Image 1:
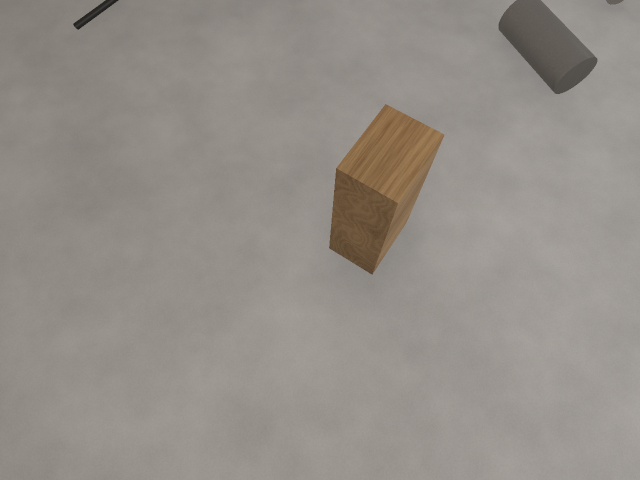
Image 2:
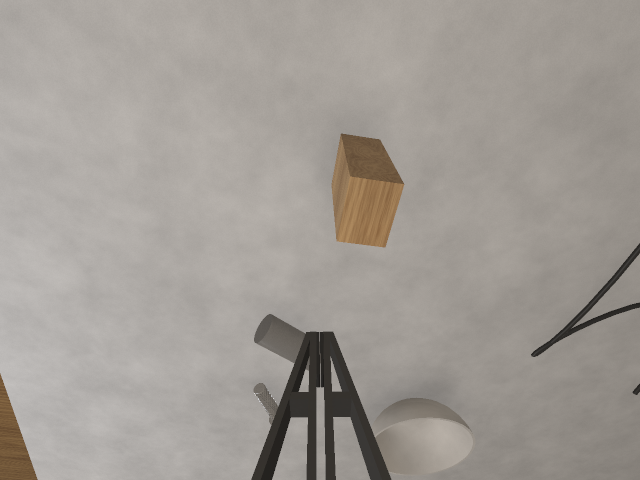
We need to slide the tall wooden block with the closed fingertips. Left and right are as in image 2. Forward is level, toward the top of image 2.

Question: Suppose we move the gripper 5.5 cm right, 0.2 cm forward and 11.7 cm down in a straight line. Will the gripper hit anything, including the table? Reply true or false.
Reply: true
